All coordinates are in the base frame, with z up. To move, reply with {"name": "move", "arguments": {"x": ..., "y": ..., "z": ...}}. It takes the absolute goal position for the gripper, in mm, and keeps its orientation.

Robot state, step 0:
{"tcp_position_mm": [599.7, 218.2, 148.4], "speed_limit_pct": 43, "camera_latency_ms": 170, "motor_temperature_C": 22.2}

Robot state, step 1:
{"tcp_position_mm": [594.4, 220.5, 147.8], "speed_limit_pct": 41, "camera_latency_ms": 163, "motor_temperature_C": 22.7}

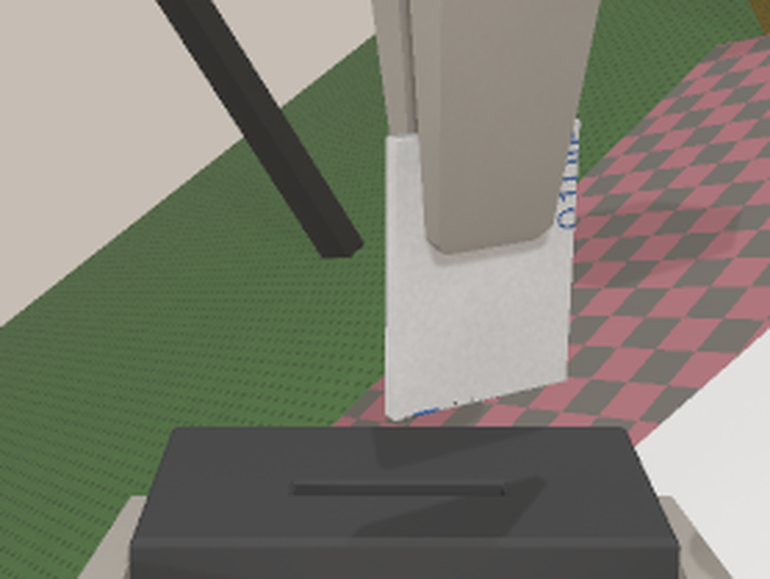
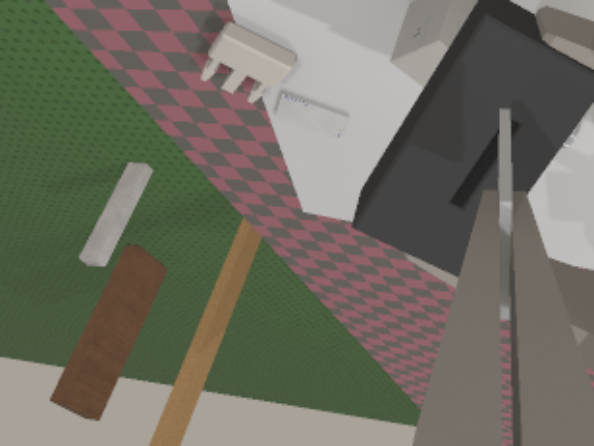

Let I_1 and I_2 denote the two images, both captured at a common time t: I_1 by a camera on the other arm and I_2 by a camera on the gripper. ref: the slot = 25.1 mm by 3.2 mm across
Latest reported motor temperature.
22.7 C
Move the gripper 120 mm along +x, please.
{"name": "move", "arguments": {"x": 714.4, "y": 220.5, "z": 147.8}}
